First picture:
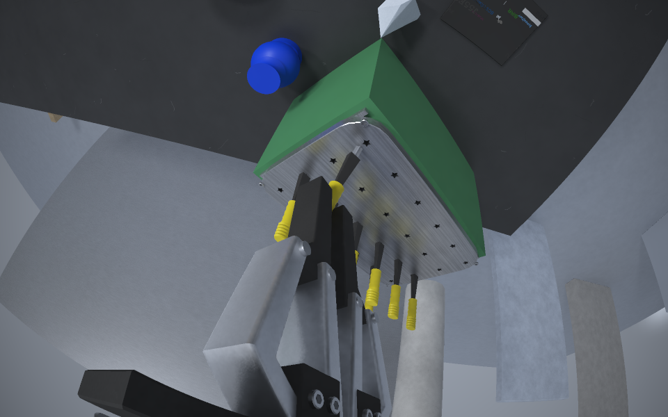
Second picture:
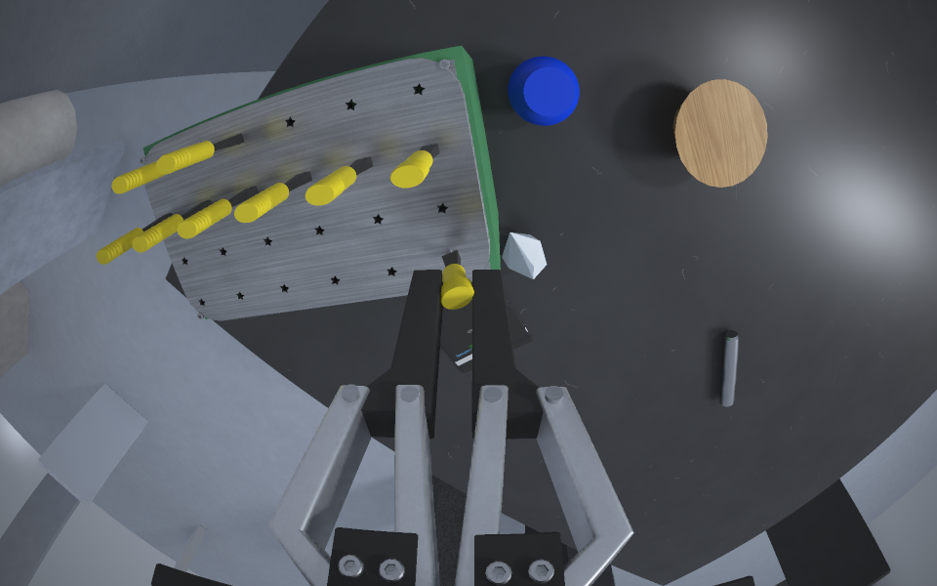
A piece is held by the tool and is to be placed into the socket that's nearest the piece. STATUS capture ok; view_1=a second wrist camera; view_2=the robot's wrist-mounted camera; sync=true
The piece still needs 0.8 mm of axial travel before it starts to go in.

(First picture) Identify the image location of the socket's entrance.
(366, 143)
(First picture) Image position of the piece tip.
(359, 147)
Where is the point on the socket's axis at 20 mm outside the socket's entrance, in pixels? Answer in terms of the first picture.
(362, 165)
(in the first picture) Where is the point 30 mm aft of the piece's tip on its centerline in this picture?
(340, 180)
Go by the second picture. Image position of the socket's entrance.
(453, 262)
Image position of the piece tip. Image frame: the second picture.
(450, 252)
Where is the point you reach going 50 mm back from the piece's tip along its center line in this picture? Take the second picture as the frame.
(455, 285)
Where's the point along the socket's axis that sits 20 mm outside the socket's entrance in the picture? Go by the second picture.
(449, 282)
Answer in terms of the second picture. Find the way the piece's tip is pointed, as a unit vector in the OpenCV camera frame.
[-0.08, -0.31, 0.95]
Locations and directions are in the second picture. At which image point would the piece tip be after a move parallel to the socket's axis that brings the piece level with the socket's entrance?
(450, 252)
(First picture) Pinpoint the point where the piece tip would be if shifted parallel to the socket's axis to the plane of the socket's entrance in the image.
(359, 147)
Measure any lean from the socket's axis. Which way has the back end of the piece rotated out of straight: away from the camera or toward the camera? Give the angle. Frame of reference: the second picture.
Toward the camera, 10.5°
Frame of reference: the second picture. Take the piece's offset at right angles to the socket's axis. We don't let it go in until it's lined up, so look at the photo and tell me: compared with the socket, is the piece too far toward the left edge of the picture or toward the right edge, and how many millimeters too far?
Toward the left edge, 2.2 mm
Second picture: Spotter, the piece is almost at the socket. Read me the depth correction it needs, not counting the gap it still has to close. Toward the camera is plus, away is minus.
-5.0 mm
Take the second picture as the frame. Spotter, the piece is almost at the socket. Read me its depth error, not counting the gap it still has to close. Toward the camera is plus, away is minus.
+5.0 mm
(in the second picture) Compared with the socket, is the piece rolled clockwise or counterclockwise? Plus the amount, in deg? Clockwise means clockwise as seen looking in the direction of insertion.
Can't tell exactly from this view: probably between 2.0 deg counterclockwise and 30.0 deg counterclockwise. A closer look or another angle would help.
